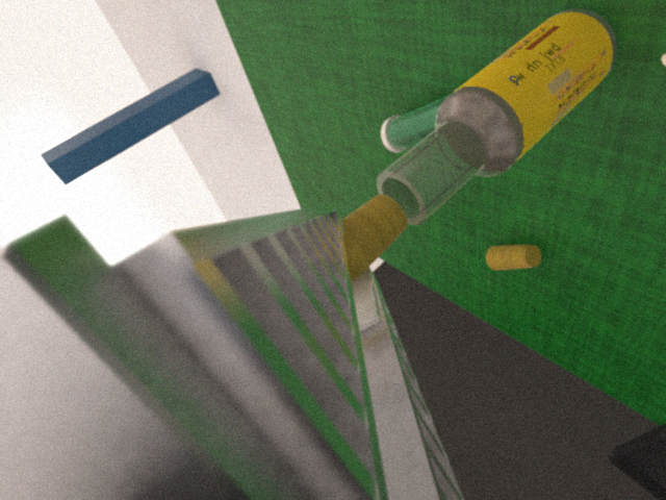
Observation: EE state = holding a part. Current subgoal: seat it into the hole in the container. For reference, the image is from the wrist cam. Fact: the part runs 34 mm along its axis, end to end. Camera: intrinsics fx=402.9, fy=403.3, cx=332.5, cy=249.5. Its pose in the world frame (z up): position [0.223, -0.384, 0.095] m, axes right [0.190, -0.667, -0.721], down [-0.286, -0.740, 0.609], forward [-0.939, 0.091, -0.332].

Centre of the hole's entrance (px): (400, 198)
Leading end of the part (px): (390, 212)
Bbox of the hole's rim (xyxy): [382, 178, 419, 218]
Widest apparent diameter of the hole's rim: 49 px
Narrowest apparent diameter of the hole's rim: 26 px
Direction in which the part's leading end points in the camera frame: [0.72, -0.61, 0.33]
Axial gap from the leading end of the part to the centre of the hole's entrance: 9 mm
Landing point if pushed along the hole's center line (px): (408, 197)
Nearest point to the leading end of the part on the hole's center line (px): (382, 213)
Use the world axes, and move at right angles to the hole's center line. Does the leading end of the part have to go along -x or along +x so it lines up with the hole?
-x
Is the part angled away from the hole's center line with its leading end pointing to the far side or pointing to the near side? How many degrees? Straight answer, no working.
0°
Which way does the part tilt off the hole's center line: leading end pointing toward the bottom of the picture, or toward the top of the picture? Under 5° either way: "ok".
ok
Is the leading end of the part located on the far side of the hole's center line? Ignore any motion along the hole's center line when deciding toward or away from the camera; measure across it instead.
No
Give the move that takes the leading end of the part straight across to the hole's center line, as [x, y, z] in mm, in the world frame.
[-4.7, 1.9, 0.0]
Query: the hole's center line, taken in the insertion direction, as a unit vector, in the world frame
[0.00, 0.00, -1.00]
